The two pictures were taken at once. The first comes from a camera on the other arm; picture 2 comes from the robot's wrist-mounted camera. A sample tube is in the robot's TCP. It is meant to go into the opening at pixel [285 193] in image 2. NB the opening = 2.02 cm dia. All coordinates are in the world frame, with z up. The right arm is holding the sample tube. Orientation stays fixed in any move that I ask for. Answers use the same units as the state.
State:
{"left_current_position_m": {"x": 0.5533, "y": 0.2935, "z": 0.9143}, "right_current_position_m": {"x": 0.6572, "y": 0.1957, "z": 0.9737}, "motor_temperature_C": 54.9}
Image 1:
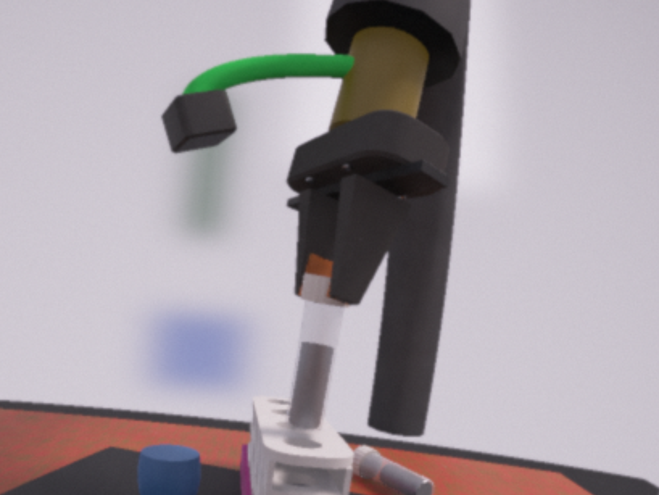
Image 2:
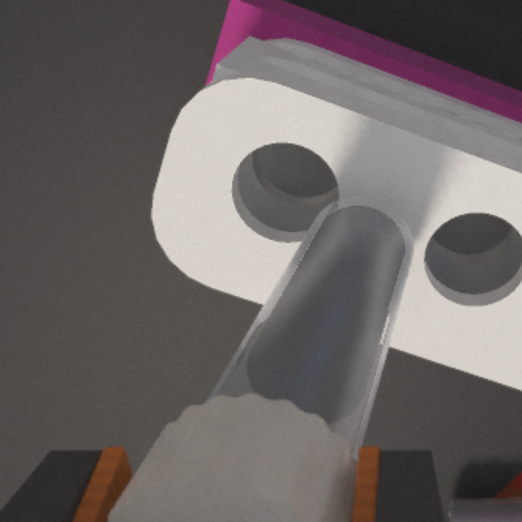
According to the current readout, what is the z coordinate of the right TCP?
0.9737
